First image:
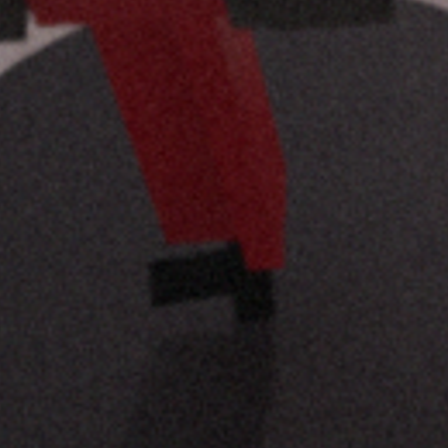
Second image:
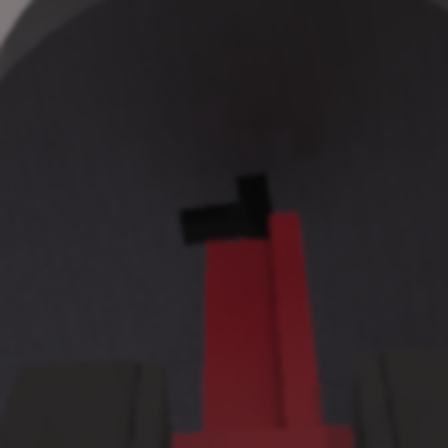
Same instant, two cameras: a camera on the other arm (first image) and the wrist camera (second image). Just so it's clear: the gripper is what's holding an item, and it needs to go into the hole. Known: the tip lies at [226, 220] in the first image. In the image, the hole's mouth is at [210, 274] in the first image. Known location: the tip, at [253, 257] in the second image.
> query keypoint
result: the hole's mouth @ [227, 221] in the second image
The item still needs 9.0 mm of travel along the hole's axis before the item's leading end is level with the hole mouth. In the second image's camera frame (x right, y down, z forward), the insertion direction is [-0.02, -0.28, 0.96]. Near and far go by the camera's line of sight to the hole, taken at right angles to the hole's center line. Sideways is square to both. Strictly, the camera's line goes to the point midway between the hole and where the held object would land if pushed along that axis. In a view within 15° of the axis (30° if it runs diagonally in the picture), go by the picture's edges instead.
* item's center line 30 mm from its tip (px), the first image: [167, 26]
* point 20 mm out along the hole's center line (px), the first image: [169, 163]
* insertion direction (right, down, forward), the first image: [-0.03, 0.52, 0.85]
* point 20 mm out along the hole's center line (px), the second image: [226, 316]
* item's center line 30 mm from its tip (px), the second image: [261, 423]
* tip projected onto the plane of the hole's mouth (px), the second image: [252, 217]
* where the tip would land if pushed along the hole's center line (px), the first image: [243, 268]
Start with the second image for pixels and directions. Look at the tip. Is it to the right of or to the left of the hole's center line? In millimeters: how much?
right, 2.7 mm
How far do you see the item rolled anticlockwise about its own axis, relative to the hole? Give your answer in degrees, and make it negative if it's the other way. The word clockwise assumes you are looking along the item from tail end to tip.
-6
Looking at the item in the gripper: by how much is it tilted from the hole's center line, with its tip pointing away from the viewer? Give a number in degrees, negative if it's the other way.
+1
